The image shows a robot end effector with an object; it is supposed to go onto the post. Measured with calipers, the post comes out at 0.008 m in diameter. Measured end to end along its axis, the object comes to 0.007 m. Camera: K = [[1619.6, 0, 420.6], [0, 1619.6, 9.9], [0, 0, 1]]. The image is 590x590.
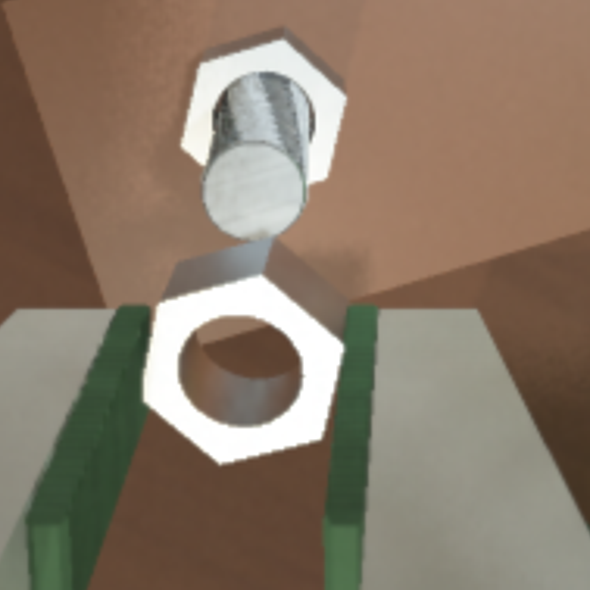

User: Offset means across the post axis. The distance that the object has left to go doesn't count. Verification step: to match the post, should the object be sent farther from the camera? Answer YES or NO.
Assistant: NO
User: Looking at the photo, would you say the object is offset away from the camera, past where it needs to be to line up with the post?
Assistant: Yes
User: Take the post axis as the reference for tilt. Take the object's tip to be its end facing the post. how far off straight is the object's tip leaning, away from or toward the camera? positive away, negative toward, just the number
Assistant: -8°
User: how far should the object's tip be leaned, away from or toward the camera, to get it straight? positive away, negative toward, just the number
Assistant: +8°
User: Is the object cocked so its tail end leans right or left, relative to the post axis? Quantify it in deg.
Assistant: 5° left
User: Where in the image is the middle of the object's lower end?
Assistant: (255, 324)
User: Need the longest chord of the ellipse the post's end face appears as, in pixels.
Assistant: 105
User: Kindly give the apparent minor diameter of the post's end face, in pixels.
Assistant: 100
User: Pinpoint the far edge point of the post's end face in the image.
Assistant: (247, 242)
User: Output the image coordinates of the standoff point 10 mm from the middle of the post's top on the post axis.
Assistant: (247, 234)
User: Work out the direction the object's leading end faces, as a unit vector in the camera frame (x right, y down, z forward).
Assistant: [0.05, -0.29, 0.96]
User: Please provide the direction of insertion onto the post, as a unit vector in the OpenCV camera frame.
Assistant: [-0.06, -0.17, 0.98]
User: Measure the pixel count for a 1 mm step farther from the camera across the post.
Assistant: 13.2
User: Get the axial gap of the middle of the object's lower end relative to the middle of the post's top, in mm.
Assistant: 2
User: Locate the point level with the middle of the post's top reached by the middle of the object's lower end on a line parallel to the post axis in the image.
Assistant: (256, 312)
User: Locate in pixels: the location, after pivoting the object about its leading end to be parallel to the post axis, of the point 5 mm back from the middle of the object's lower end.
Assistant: (252, 350)
